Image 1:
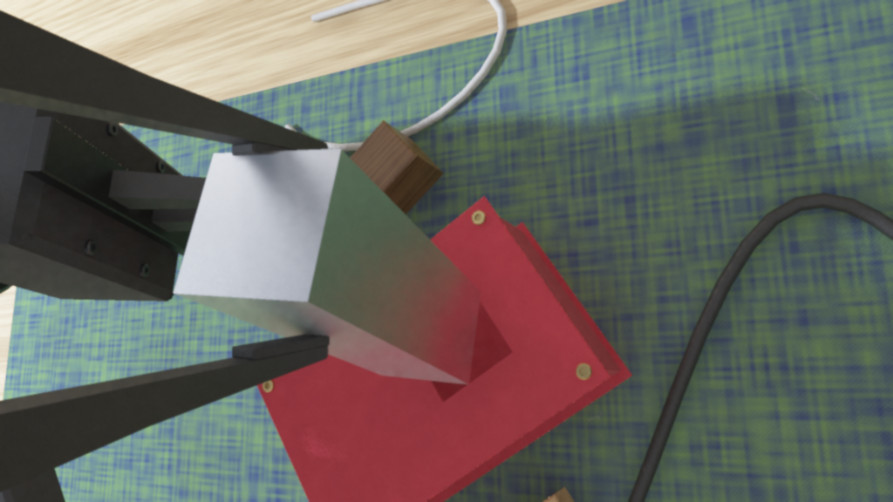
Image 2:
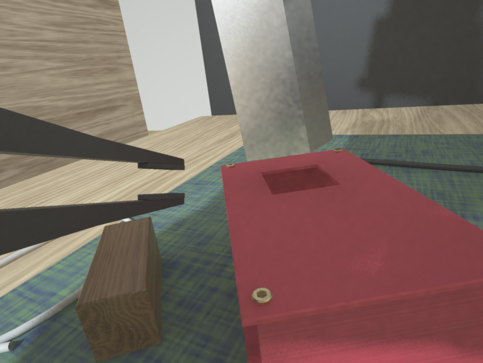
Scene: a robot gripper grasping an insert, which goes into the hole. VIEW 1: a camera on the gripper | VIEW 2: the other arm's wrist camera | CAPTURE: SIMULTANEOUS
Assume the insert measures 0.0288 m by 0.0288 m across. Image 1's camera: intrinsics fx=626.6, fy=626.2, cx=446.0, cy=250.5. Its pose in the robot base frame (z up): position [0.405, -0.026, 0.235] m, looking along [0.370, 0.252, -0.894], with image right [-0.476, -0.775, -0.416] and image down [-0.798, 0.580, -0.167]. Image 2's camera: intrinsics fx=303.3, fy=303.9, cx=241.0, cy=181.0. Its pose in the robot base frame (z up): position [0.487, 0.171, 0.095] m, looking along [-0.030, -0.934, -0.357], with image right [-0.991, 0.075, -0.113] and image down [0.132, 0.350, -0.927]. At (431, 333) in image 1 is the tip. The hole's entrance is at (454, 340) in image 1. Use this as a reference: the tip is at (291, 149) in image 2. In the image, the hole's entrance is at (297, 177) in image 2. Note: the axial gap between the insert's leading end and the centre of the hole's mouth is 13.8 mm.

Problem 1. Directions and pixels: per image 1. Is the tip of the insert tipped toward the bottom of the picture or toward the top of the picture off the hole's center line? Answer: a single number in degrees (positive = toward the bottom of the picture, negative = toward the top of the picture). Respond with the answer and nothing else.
10
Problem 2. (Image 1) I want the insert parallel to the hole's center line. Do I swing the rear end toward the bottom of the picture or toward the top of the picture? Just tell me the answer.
Down
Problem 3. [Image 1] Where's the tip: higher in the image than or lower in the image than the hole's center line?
Higher
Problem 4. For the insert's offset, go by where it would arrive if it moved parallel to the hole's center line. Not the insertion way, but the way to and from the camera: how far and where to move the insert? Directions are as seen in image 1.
2.0 mm closer to the camera
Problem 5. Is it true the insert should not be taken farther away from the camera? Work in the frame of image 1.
Yes
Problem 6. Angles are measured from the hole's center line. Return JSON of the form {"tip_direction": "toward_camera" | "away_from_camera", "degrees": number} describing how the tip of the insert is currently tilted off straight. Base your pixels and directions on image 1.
{"tip_direction": "away_from_camera", "degrees": 4}
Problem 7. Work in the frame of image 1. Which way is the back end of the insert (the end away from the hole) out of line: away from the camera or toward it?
Toward it
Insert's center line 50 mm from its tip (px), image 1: (360, 287)
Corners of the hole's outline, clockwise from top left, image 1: (401, 328), (465, 278), (512, 352), (443, 402)
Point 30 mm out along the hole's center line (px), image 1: (412, 335)
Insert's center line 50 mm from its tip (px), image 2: (268, 30)
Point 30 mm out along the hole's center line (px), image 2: (293, 111)
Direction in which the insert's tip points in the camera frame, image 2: [0.22, 0.96, 0.20]
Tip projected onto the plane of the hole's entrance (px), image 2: (292, 179)
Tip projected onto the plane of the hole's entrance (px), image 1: (449, 335)
